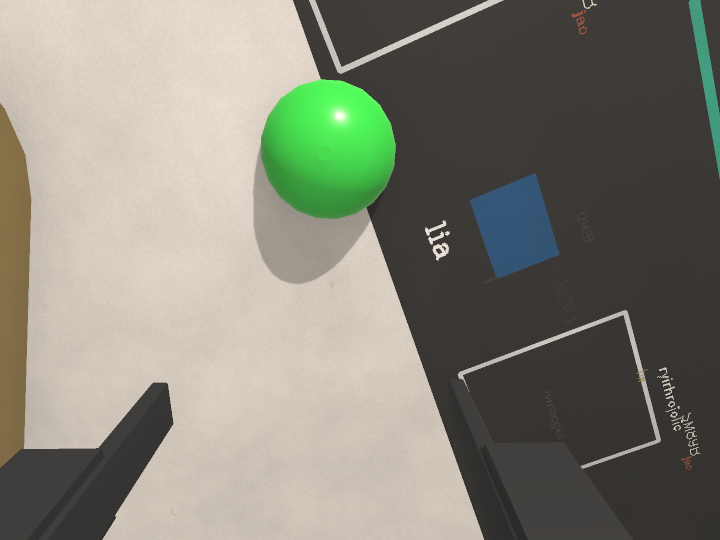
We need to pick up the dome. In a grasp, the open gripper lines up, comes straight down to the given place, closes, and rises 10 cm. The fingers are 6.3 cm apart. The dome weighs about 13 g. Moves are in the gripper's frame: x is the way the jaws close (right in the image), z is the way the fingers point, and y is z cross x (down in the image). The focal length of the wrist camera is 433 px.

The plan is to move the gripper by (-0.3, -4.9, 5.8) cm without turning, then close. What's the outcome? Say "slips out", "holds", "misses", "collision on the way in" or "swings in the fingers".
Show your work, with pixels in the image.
Open fingertips: (213, 168) and (407, 168)
Their height above the table: 0.4 cm
Way in: clear.
The fingers overlap it by 1.8 cm from their tips.
Width at the pads: 4.3 cm
Once gripped, the pads press on it about 15° from head-on.
Weight: about 13 g
Center of mass: (327, 152), 0.5 cm horizontally from the middle of where it's gripped
The pads can hold that.
Answer: holds

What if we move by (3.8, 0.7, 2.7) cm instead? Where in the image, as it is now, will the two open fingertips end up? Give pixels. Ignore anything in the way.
(340, 370) and (553, 367)

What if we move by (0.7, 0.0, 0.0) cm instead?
(200, 402) and (475, 399)

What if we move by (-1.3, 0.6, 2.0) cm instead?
(155, 381) and (383, 379)

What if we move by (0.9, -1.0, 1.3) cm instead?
(224, 337) and (473, 335)

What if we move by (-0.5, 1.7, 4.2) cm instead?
(212, 376) and (401, 374)

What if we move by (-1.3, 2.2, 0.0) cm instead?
(129, 484) and (389, 480)

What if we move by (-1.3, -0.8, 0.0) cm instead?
(109, 371) and (392, 368)

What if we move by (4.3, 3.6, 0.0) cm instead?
(358, 526) and (604, 522)
